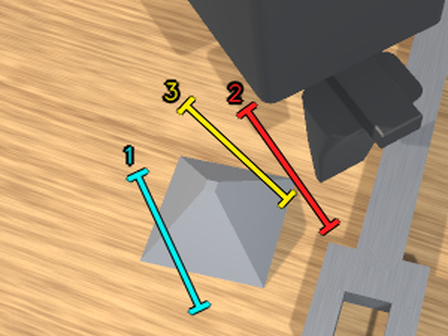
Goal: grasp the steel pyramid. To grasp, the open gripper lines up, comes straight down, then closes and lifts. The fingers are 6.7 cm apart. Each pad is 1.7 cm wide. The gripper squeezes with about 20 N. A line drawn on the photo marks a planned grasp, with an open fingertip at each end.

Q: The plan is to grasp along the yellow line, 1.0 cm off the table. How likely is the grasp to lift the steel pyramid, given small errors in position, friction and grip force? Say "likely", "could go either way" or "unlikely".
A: unlikely
